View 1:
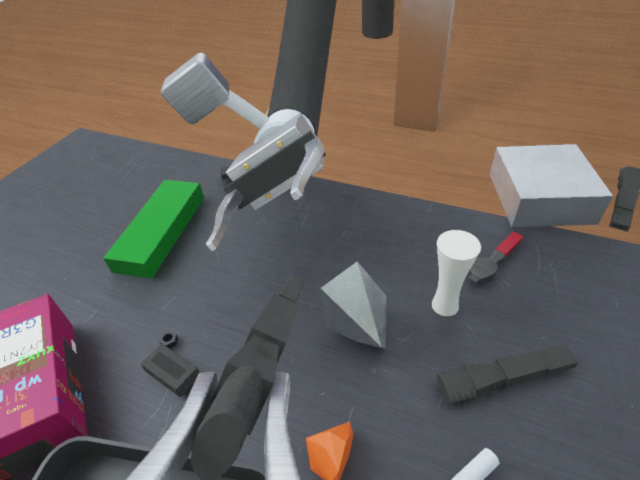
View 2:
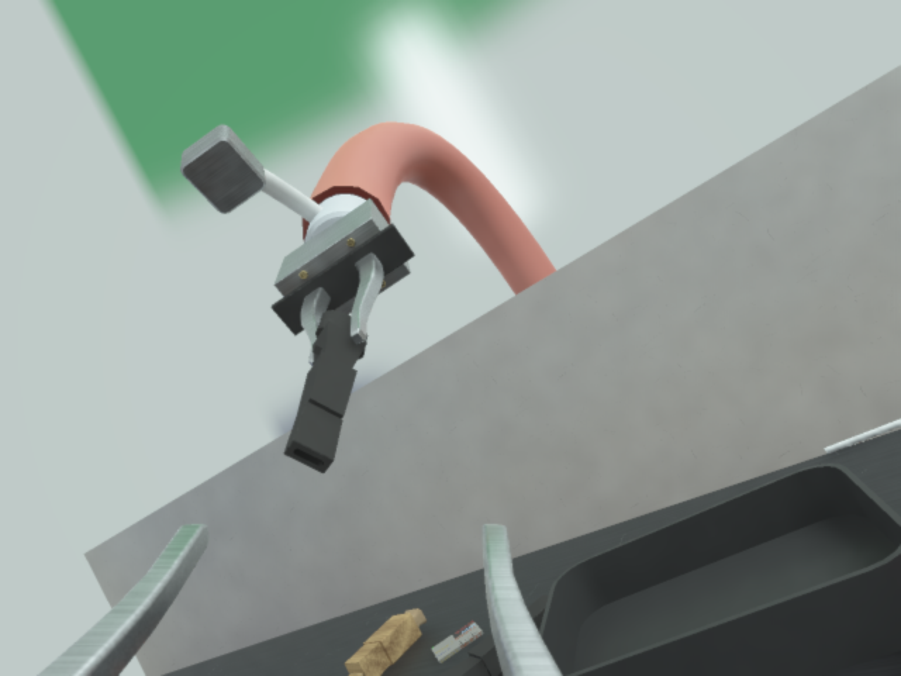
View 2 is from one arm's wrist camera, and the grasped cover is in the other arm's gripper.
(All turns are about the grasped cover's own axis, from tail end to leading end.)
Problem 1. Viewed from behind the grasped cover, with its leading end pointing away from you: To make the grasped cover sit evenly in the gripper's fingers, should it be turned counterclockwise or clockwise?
counterclockwise

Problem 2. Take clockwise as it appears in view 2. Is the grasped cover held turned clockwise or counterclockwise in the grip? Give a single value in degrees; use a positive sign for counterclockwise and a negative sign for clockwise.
+23

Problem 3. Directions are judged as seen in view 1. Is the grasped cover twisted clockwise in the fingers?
yes

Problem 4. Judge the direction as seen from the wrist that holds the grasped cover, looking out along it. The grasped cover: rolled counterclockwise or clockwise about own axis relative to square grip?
clockwise

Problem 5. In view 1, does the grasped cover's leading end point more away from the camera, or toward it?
away
